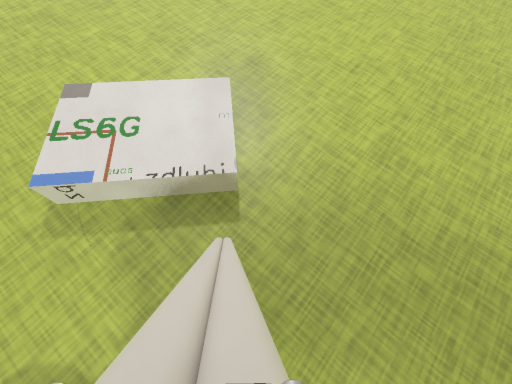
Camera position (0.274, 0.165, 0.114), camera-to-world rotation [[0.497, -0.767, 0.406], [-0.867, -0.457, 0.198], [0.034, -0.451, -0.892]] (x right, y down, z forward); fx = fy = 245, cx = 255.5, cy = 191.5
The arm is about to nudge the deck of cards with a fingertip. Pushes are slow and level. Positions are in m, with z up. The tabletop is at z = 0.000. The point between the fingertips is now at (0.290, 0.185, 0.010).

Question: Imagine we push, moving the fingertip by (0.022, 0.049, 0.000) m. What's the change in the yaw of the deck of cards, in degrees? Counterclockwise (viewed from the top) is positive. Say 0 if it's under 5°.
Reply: 0

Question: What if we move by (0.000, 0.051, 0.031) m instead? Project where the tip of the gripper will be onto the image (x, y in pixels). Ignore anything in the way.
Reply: (94, 158)

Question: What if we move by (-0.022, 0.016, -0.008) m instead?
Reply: (165, 282)
